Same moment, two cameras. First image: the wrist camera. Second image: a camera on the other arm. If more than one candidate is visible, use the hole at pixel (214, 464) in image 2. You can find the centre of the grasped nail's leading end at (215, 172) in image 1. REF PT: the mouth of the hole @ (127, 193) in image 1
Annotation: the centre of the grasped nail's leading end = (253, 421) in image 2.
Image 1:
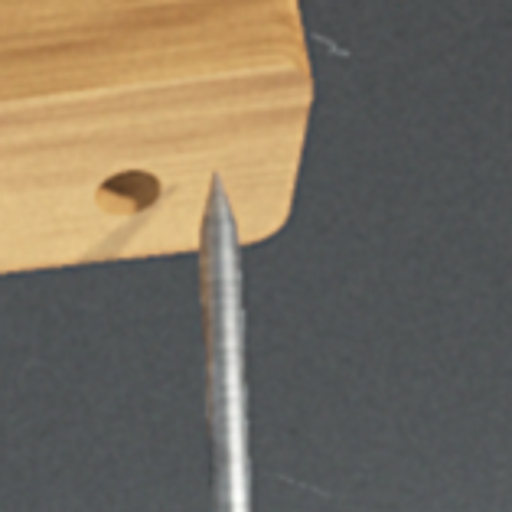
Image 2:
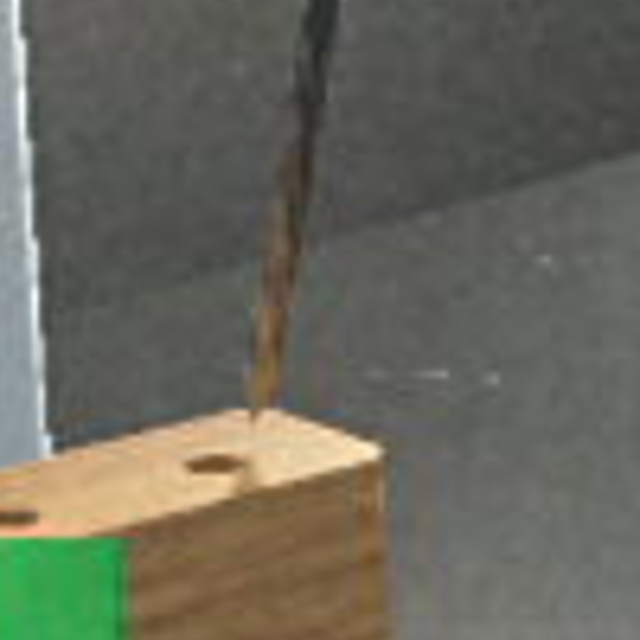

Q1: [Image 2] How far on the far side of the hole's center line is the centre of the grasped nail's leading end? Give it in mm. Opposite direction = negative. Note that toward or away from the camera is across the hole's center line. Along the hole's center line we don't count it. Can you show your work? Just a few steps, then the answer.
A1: Image 2: tip at (253, 421), hole at (214, 464)
Image 1: tip at (215, 172), hole at (127, 193)
Let g be the gap along the axis, d the offset away from image 2's camera, and s the offset to the right in image 2
s ≈ 4.0 mm
In image 2 it looks 4.1 mm out along the axis: 0.95 g + 0.3 d = 4.1
In image 1 it looks -0.3 mm out along the axis: 0.77 g - 0.48 d + 0.42 s = -0.3
Solving: g = 2.0 mm, d = 7.3 mm
So: 7.3
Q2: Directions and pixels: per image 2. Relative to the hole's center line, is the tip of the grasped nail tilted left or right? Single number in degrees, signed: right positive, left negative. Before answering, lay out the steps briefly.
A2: Tip at (253, 421)
30 mm back along its center line: (296, 163)
If it were straight, that would be at (239, 126)
The difference has a component of 54.1 px right
At about 10.43 px/mm, that's 54.1 / 10.43 = 5.2 mm
Its back end leans asin(5.2 / 30) = 10° that way, so its tip points left
So: -10
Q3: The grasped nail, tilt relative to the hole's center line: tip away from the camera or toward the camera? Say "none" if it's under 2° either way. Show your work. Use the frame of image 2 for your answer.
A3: If it were straight, the grasped nail would be seen about 73° from end-on
It's seen about 55° from end-on
Its back end leans 73 - 55 = 18° toward the camera, so its tip points away from the camera
So: Away
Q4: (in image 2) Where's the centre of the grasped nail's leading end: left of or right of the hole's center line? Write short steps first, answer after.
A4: Tip at (253, 421), hole at (214, 464)
Gap along the axis ≈ 2.0 mm
Pushed straight in, it lands at (254, 440)
Its miss has a component of 40.3 px right
Scale that way ≈ 10.09 px/mm
Offset = 40.3 / 10.09 = 4.0 mm
So: Right
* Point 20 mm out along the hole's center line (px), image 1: (149, 373)
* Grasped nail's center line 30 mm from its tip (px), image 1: (230, 504)
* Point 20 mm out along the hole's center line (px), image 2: (204, 266)
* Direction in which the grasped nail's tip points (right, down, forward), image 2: [-0.12, 0.81, 0.57]
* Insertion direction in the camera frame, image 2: [0.06, 0.96, 0.28]
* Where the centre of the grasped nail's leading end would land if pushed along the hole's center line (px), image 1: (213, 154)
